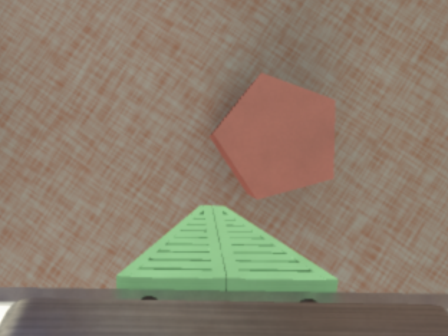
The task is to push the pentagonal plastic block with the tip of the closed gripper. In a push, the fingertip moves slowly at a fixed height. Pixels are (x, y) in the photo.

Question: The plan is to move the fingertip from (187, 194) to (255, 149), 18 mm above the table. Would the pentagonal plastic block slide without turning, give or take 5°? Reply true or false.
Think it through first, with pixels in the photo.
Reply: In the photo, it goes mostly right.
The center of mass is at (273, 138).
The push's line passes through the center of mass.
Pushing right, through the center of mass, slides it with almost no turn.
Answer: true
